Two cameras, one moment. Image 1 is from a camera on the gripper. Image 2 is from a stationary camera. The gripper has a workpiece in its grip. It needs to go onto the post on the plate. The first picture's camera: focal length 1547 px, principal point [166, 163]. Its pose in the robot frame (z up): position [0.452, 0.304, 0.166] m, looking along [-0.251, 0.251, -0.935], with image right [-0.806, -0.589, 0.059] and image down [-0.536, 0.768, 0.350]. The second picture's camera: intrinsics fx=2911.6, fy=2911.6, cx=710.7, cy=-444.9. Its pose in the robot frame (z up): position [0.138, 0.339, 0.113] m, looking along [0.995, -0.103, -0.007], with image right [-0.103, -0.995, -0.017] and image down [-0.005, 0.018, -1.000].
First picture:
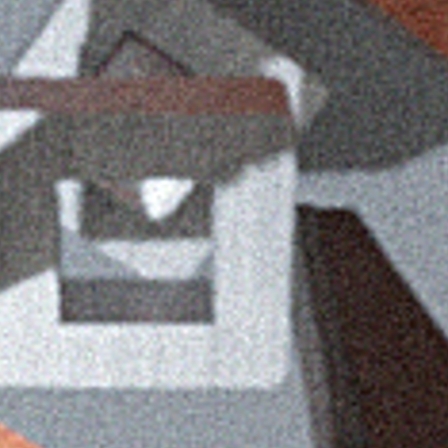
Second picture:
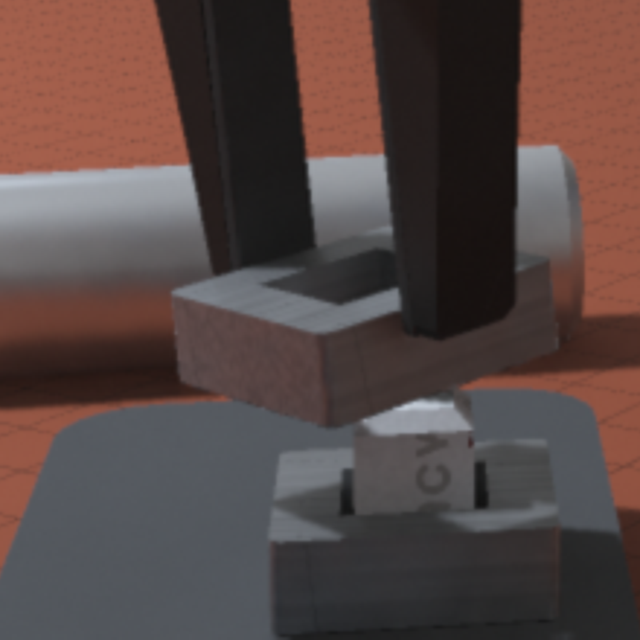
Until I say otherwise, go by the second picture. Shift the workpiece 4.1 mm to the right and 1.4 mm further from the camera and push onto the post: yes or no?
No. Swing the workpiece's tail end 5° to the right, pivoting on its leading end. Turn it 36° clockwise, as seen from its tail end. Then make that move, and guide it straight on.
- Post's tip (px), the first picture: [148, 154]
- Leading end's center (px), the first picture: [137, 210]
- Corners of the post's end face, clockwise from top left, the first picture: [138, 98], [206, 144], [157, 207], [90, 163]
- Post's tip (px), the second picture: [412, 397]
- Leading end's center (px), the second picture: [369, 366]
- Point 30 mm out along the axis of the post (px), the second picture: [407, 84]
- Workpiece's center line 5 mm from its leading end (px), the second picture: [363, 314]
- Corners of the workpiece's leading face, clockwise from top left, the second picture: [175, 382], [401, 309], [564, 349], [331, 432]
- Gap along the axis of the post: 3.6 mm
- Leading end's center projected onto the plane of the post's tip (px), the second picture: [369, 403]
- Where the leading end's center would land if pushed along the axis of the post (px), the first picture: [135, 195]
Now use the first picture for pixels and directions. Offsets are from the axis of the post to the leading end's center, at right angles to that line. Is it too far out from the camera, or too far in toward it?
Too far out from the camera, 4.0 mm.
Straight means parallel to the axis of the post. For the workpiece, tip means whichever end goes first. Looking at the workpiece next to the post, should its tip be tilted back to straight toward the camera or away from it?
Its tip should be tilted back away from the camera.
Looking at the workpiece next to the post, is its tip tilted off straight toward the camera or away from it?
Its tip is tilted off toward the camera.
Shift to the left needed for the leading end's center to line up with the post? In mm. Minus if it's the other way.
-1.7
